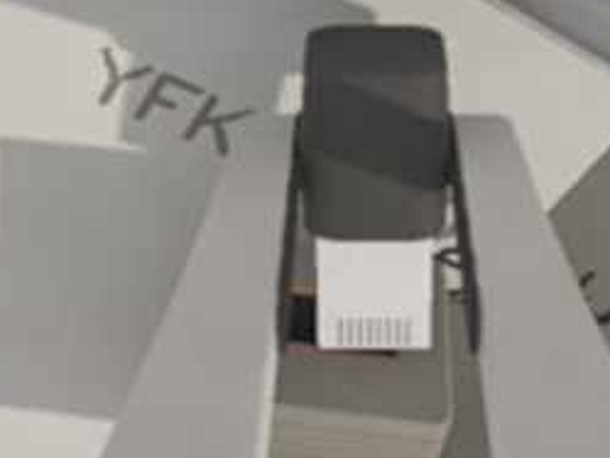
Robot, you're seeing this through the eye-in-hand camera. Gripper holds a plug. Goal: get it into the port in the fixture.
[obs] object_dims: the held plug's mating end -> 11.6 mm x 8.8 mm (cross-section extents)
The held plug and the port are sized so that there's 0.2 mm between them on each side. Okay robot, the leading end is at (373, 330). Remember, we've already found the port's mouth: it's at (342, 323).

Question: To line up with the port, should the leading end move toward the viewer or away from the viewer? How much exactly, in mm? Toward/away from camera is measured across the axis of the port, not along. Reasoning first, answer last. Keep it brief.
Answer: Leading end at (373, 330), port at (342, 323)
Gap along the axis ≈ 1.9 mm
Pushed straight in, it lands at (370, 341)
Its miss has a component of 8.8 px toward the viewer
Scale that way ≈ 7.26 px/mm
Offset = 8.8 / 7.26 = 1.2 mm
Answer: away, 1.2 mm
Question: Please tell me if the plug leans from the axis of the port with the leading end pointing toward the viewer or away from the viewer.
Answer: toward
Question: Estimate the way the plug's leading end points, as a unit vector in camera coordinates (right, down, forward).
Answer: [0.00, 0.92, 0.40]
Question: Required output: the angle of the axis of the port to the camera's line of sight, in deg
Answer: 40°
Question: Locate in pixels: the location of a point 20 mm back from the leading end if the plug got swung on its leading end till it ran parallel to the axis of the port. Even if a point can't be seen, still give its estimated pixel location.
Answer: (411, 202)
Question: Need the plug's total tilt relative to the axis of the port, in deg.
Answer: 18°
